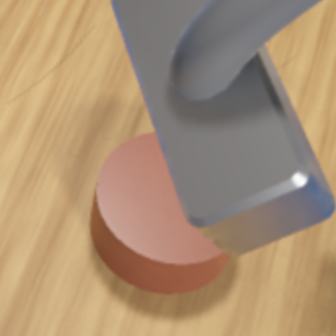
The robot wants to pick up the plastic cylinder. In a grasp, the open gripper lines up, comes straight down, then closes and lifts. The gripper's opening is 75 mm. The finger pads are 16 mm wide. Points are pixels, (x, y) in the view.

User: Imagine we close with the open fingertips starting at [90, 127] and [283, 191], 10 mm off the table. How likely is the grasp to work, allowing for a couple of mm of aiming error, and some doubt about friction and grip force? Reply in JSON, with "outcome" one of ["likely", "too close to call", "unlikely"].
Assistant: {"outcome": "too close to call"}
